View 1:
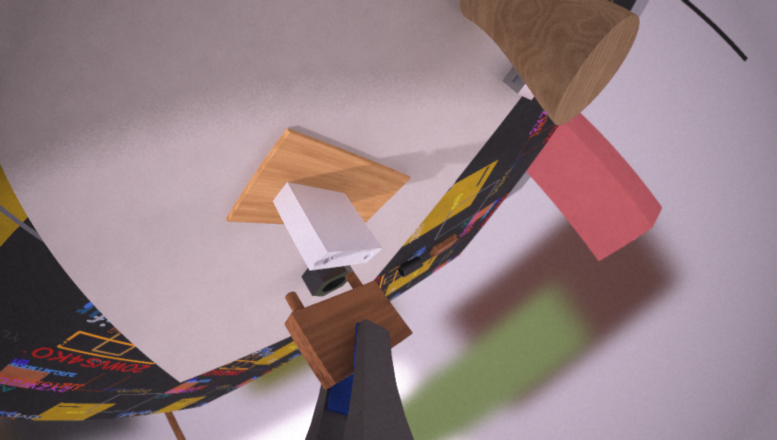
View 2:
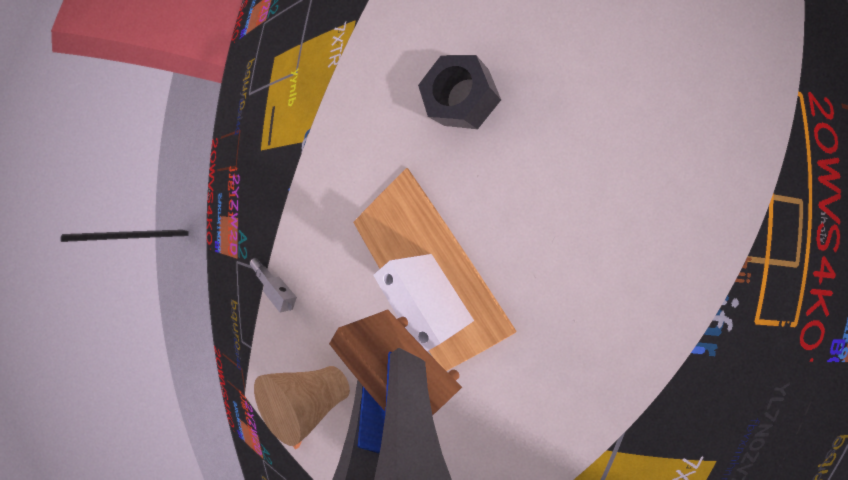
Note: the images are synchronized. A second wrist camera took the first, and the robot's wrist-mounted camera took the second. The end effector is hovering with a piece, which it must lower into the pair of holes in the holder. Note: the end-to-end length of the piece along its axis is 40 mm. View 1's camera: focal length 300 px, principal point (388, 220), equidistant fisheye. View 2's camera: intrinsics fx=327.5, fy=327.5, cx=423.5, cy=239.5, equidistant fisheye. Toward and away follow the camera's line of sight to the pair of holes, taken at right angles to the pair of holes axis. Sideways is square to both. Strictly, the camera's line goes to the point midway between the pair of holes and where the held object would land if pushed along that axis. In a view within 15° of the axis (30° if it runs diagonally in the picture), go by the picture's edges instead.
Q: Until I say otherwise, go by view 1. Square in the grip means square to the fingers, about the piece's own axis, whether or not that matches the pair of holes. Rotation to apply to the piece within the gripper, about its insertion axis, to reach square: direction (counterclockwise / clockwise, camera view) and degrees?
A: clockwise, 12°

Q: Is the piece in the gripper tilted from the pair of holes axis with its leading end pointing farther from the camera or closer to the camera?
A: Farther

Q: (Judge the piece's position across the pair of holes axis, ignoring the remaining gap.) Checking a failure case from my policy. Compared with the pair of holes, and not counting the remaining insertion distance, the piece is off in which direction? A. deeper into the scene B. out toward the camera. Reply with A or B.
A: B

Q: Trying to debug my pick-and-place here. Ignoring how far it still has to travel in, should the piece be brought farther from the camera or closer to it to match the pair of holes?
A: Farther

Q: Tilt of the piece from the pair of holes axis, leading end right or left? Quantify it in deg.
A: Left, 2°

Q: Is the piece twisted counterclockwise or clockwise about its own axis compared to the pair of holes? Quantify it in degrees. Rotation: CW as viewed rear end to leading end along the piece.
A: Counterclockwise, 15°

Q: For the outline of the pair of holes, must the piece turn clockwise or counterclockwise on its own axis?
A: Clockwise
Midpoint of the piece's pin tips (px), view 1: (321, 283)
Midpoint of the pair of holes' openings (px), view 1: (350, 258)
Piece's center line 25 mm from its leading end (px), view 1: (353, 331)
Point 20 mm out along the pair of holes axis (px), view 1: (371, 291)
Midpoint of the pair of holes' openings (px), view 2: (405, 308)
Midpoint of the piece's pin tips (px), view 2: (429, 347)
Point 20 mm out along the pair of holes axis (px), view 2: (379, 317)
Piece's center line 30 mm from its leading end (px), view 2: (387, 373)
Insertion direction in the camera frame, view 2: [0.51, -0.04, 0.86]
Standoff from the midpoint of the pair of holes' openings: 7.9 mm
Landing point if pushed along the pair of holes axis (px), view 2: (437, 342)
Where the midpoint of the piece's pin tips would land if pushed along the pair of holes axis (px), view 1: (313, 268)
